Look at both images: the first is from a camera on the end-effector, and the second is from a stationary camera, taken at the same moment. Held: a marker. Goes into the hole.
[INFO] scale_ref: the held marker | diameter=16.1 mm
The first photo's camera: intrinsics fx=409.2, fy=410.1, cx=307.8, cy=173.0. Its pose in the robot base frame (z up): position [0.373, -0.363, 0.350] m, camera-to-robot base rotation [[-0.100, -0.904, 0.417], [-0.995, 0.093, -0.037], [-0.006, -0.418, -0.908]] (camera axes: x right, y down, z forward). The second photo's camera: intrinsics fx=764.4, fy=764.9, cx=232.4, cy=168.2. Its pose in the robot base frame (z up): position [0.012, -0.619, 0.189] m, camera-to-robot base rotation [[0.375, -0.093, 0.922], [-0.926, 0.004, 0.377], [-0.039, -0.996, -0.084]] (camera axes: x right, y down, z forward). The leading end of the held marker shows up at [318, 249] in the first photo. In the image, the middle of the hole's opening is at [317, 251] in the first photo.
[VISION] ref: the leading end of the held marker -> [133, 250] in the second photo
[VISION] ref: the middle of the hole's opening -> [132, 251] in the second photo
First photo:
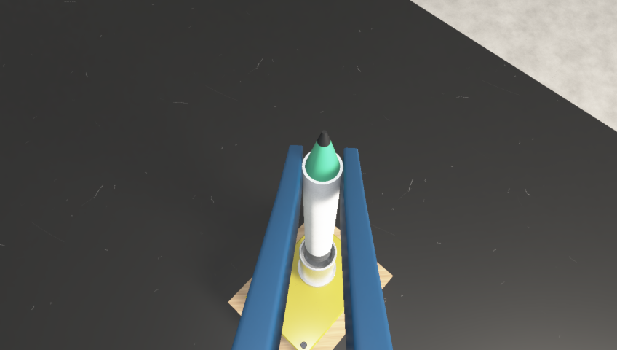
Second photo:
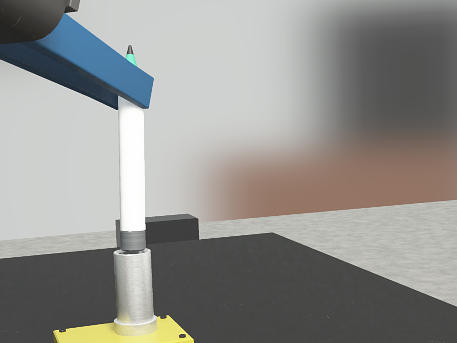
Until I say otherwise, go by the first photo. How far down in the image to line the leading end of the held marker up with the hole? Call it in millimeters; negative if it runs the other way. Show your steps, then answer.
Lower end at [318, 249], hole at [317, 251]
Gap along the axis ≈ 0.6 mm
Pushed straight in, it lands at [318, 250]
Its miss has a component of 1.6 px up in the image
Scale that way ≈ 1.59 px/mm
Offset = 1.6 / 1.59 = 1.0 mm
=> +1.0

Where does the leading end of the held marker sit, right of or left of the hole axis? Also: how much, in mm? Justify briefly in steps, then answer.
Lower end at [318, 249], hole at [317, 251]
Gap along the axis ≈ 0.6 mm
Pushed straight in, it lands at [318, 250]
Its miss has a component of 0.2 px right
Scale that way ≈ 1.6 px/mm
Offset = 0.2 / 1.6 = 0.1 mm
=> 0.1 mm right

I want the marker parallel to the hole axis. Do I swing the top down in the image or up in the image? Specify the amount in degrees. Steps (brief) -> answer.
Lower end at [318, 249]
50 mm back along its center line: [319, 220]
If it were straight, that would be at [319, 225]
The difference has a component of 5.5 px up in the image
At about 1.87 px/mm, that's 5.5 / 1.87 = 2.9 mm
Its top leans asin(2.9 / 50) = 3° that way, so its lower end points down in the image
=> 3° down

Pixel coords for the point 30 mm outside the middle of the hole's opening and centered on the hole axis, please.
[318, 238]

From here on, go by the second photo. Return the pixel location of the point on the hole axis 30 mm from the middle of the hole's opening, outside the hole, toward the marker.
[129, 204]

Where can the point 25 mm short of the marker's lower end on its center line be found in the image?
[132, 211]

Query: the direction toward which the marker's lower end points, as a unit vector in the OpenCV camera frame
[0.01, 1.00, 0.03]

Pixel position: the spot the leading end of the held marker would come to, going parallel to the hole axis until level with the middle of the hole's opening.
[133, 250]

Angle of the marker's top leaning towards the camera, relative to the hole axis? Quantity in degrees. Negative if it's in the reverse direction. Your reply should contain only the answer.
-3

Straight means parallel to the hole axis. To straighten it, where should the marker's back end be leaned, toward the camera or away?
It should be leaned toward the camera.

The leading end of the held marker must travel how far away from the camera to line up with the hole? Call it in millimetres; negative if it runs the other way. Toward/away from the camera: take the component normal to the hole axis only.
-0.8

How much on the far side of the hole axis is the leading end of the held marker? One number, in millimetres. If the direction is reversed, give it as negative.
+0.8
